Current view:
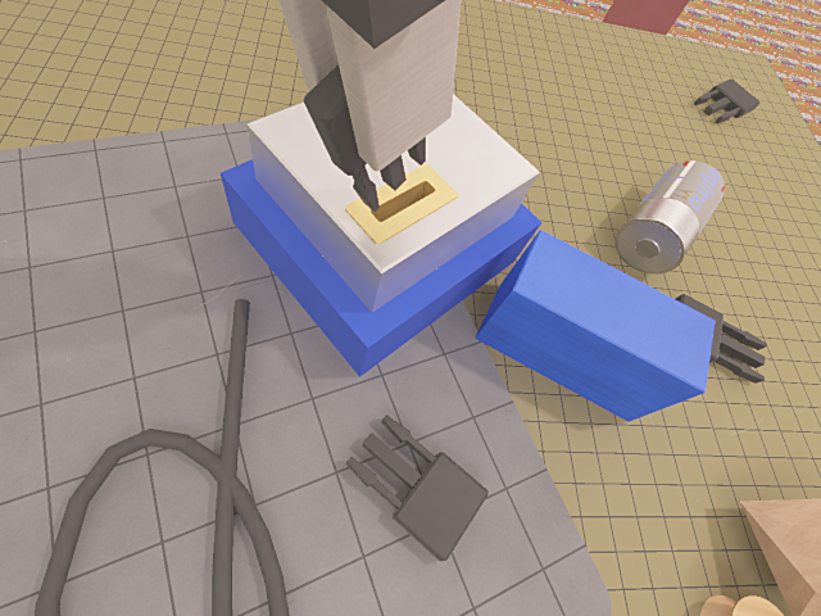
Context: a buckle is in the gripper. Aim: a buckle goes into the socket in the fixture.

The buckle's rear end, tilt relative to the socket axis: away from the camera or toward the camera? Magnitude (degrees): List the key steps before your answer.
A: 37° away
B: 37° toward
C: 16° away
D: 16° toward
Tip at (394, 181)
10 mm back along its center line: (390, 162)
If it were straight, that would be at (400, 156)
The difference has a component of 7.2 px toward the camera
At about 2.56 px/mm, that's 7.2 / 2.56 = 2.8 mm
Its rear end leans asin(2.8 / 10) = 16° that way, so its tip points away from the camera
Final answer: D
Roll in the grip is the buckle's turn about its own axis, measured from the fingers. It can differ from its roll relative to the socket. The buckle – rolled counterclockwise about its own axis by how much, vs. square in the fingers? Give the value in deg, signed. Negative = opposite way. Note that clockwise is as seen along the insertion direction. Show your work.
Across its tip, its midline runs from (368, 207) to (420, 155)
Square in the fingers, that would run from (366, 204) to (422, 157)
So it's rolled about 5° counterclockwise
Final answer: 5
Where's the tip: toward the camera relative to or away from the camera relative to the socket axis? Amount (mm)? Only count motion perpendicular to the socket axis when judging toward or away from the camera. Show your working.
Tip at (394, 181), socket at (404, 200)
Gap along the axis ≈ 14.3 mm
Pushed straight in, it lands at (387, 211)
Its miss has a component of 14.8 px toward the camera
Scale that way ≈ 2.31 px/mm
Offset = 14.8 / 2.31 = 6.4 mm
Final answer: toward, 6.4 mm
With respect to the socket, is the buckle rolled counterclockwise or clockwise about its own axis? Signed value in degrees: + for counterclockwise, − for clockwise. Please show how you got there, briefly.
Across its tip, its midline runs from (368, 207) to (420, 155)
Matched to the socket, that would run from (366, 204) to (422, 157)
So it's rolled about 5° counterclockwise
Final answer: 5
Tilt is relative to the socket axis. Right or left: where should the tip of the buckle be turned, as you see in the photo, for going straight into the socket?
left
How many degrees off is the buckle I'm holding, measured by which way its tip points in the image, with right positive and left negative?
13°
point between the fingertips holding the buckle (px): (382, 113)
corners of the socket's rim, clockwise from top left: (369, 211), (425, 179), (437, 190), (380, 223)
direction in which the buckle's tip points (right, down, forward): [0.10, 0.24, 0.97]
